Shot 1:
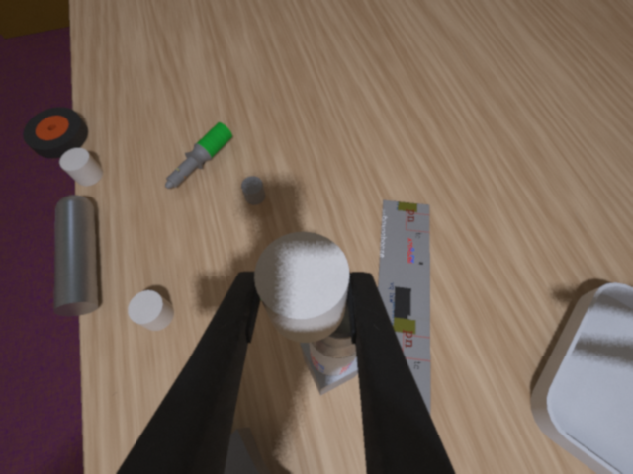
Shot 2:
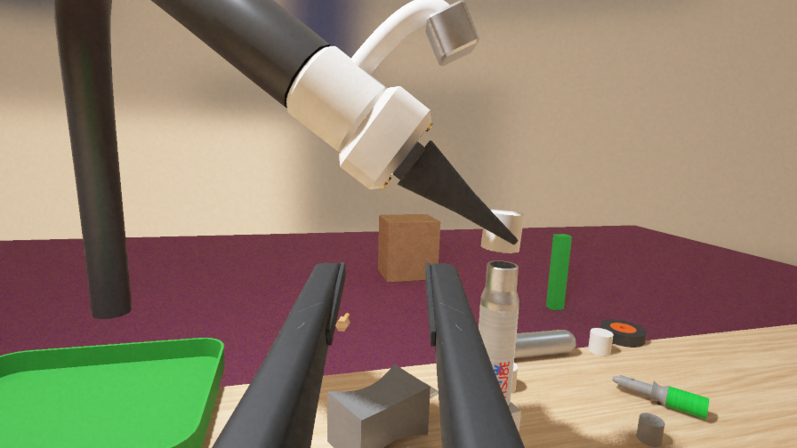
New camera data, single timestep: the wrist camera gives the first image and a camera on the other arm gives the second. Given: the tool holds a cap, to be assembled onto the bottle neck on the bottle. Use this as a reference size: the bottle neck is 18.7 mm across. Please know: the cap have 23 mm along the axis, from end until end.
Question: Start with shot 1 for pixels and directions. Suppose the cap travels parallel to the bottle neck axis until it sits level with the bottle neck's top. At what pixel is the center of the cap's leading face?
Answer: (307, 309)

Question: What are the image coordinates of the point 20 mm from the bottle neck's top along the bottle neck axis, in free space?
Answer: (345, 290)

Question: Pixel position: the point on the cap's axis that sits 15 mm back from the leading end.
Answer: (303, 284)

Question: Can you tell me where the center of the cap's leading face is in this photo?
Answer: (306, 303)

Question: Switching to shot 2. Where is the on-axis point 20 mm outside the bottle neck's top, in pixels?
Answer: (505, 232)

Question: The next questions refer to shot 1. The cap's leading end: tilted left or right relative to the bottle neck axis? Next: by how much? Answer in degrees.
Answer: 1 degree right

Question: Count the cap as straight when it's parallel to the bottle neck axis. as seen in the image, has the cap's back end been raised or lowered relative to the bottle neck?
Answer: it's been raised.

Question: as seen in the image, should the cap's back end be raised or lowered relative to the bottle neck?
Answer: it should be lowered.

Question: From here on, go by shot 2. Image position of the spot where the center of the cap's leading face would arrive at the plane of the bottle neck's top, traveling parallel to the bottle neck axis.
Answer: (498, 259)

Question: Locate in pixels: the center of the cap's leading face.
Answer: (499, 248)

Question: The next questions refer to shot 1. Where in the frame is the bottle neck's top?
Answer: (341, 309)

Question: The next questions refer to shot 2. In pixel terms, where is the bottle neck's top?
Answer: (502, 264)

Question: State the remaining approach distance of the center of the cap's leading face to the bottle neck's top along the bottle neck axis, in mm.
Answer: 7.4 mm
